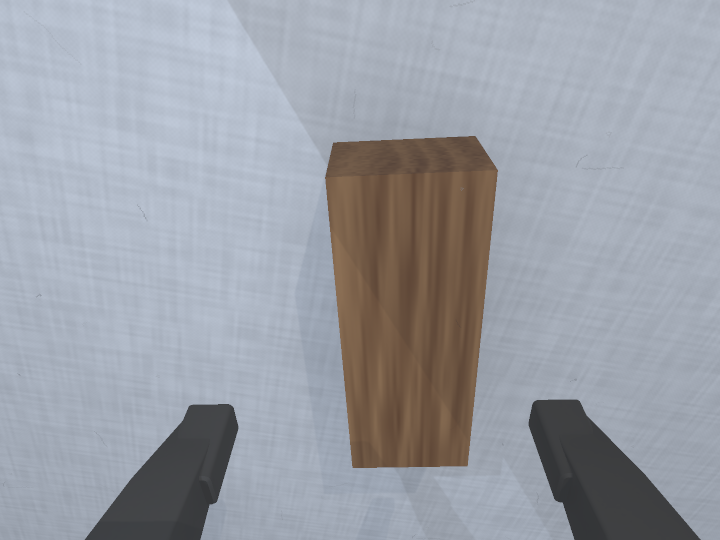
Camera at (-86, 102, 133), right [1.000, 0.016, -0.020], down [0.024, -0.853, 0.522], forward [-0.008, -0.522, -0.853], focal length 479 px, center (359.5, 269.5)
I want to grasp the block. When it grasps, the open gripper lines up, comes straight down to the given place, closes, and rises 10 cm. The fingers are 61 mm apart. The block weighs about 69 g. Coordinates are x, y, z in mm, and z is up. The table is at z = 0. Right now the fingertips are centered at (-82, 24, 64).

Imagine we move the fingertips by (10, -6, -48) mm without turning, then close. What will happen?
It's held firmly, and lifts cleanly.

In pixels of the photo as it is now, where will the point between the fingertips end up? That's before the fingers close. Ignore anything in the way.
(411, 303)

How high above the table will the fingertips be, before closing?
16 mm
